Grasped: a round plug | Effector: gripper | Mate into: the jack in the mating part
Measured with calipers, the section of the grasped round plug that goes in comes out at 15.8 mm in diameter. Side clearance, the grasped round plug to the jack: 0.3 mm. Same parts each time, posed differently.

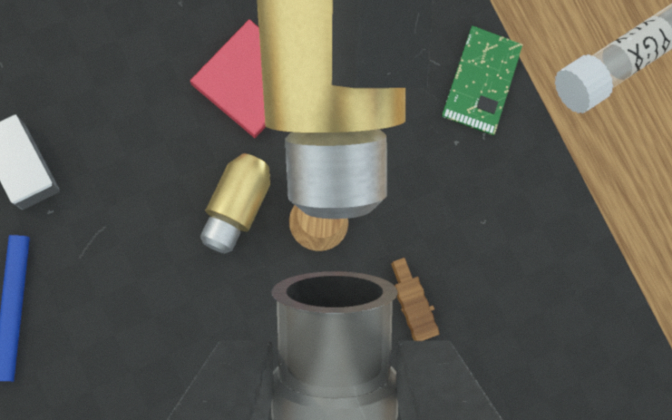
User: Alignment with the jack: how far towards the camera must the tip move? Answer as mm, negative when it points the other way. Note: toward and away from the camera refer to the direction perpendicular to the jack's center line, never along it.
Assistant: -1.6

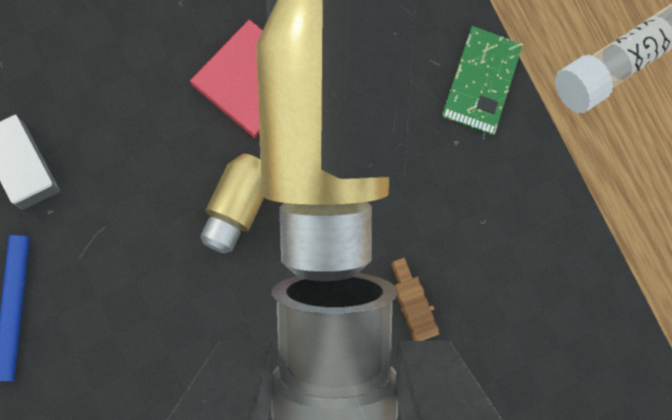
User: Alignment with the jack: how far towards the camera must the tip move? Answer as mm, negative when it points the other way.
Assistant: 5.4

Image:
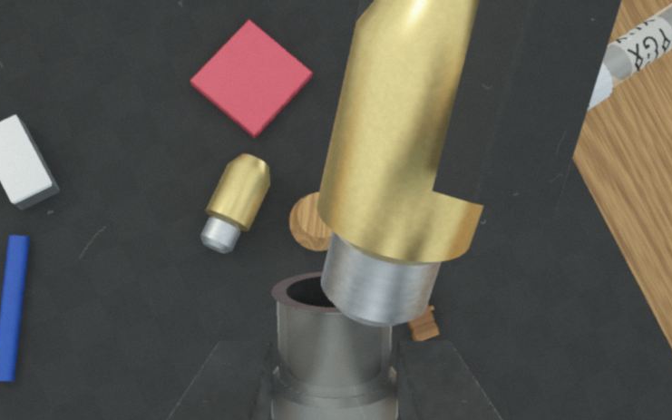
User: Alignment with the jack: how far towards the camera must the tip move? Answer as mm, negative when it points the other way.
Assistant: -15.5
